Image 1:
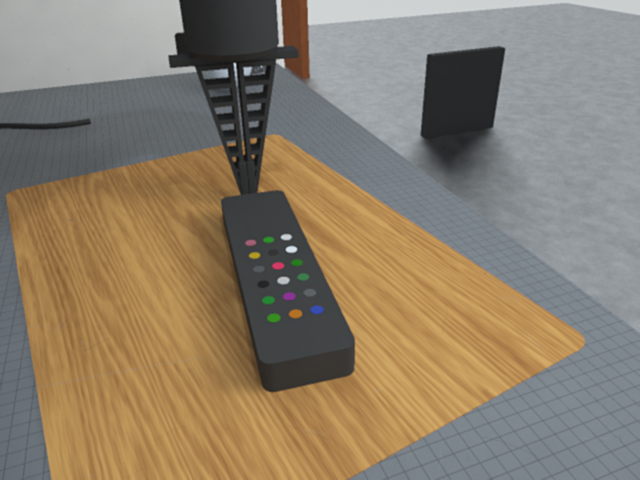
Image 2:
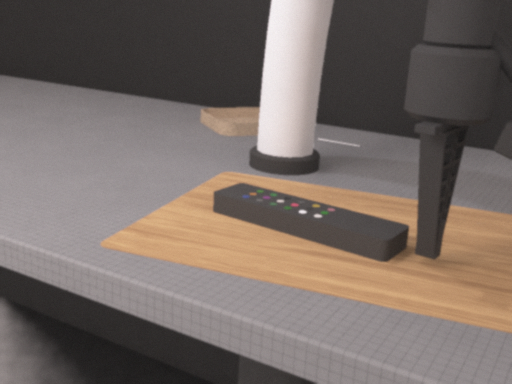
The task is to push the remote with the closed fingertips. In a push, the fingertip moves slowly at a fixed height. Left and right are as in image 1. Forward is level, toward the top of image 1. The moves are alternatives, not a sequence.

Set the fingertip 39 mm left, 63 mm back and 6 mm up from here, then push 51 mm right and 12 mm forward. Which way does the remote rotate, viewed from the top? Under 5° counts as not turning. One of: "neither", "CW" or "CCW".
CW

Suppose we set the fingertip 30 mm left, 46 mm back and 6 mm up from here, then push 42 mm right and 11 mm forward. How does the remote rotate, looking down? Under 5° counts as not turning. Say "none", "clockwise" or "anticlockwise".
clockwise

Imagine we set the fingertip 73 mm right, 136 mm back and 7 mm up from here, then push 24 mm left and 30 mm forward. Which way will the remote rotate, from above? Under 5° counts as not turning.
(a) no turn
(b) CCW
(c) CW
a
